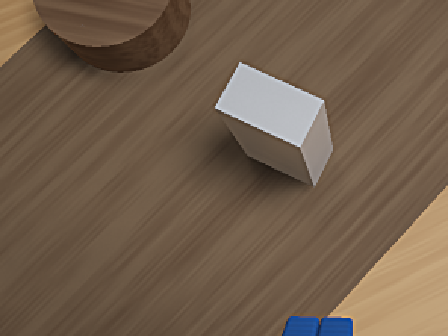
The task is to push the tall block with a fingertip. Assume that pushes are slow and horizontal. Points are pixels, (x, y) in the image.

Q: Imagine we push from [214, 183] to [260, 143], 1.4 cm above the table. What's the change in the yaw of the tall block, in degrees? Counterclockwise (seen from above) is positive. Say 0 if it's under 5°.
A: -26
